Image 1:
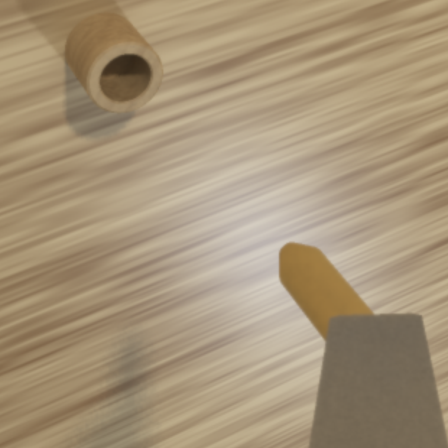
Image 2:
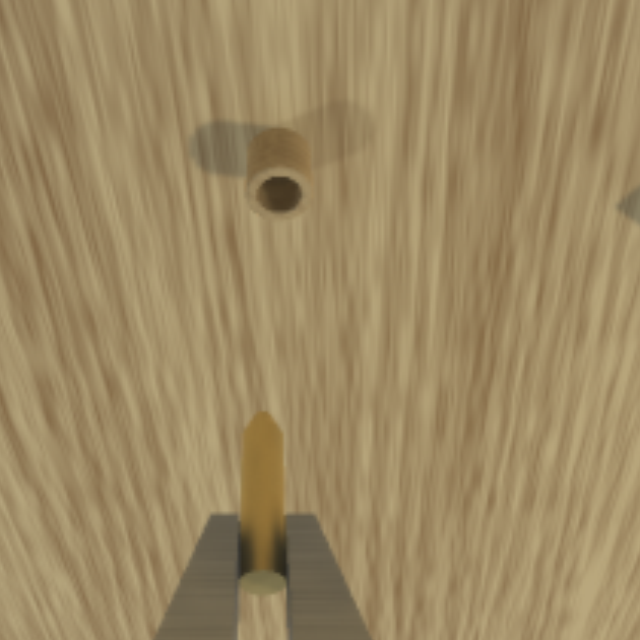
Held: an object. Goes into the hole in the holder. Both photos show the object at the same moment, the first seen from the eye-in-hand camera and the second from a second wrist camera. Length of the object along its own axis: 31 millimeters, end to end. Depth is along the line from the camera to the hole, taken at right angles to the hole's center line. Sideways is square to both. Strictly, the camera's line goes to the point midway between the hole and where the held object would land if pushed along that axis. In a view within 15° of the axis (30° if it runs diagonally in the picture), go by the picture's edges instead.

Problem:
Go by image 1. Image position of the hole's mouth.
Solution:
(126, 78)
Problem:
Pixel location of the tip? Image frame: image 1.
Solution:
(288, 251)
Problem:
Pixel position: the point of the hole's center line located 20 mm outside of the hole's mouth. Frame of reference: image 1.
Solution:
(166, 131)
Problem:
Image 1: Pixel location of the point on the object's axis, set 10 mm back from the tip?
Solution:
(322, 293)
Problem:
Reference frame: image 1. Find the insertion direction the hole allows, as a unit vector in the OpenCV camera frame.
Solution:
[-0.50, -0.37, 0.78]
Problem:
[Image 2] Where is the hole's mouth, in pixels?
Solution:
(279, 195)
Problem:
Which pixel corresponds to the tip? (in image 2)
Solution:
(262, 417)
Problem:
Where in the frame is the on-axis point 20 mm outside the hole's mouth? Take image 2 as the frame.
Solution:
(280, 261)
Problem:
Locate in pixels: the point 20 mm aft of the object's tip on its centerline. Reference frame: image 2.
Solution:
(262, 518)
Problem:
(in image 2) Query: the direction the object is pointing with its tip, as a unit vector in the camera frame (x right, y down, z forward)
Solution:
[0.00, -0.70, 0.71]
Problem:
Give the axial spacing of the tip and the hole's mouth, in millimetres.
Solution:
53.3 mm
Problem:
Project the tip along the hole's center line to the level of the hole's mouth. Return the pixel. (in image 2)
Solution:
(262, 216)
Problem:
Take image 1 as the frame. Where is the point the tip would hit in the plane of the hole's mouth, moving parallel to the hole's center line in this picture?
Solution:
(157, 87)
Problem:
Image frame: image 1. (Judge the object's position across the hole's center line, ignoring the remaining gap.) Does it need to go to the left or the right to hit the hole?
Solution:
left
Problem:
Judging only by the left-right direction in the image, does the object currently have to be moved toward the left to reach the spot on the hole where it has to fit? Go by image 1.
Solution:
Yes
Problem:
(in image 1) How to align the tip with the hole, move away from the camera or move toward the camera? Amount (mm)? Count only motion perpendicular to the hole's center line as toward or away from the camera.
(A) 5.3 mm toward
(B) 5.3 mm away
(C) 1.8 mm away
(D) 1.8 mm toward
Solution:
A
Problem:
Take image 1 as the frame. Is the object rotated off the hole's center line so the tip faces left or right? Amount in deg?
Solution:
0°
